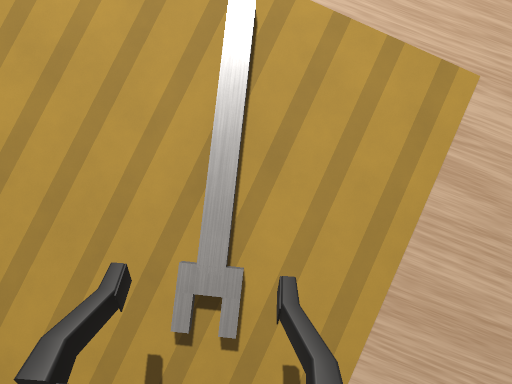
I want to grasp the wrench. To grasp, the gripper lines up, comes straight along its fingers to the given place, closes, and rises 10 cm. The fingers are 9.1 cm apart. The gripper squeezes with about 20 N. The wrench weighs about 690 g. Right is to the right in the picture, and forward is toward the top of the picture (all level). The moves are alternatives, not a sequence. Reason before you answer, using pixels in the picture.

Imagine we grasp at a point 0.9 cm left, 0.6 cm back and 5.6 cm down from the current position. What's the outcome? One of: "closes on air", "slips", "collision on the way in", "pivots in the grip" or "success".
Open fingertips: [141, 271] and [262, 280]
Their height above the table: 1.5 cm
Way in: clear.
The fingers overlap it by 0.8 cm from their tips.
Width at the pads: 4.9 cm
Once gripped, the pads press on it about 5° from head-on.
Weight: about 690 g
Center of mass: [222, 175]
That's more twist than the pads can resist.
Answer: pivots in the grip

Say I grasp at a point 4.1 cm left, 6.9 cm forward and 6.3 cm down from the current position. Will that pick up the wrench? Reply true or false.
Open fingertips: [103, 172] and [220, 181]
Their height above the table: 0.8 cm
Way in: a finger hits the wrench at [228, 207].
Answer: false
